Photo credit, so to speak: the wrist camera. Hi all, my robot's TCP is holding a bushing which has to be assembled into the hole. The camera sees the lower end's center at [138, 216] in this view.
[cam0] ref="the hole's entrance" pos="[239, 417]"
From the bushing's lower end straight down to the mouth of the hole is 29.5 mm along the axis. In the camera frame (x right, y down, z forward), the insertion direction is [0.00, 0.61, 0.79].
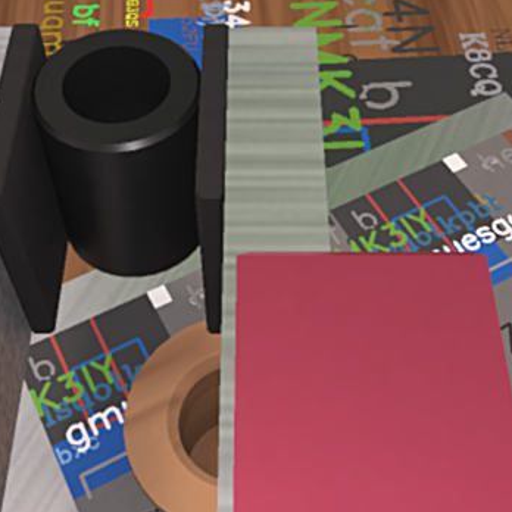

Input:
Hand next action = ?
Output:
Move the bushing 8.9 mm right and 11.3 mm toward the camera. Then push it straight in.
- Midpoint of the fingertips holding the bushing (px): [134, 106]
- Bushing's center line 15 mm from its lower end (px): [122, 120]
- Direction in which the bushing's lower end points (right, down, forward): [-0.01, 0.62, 0.78]
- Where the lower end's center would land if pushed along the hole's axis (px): [161, 345]
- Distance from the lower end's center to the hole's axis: 14.3 mm
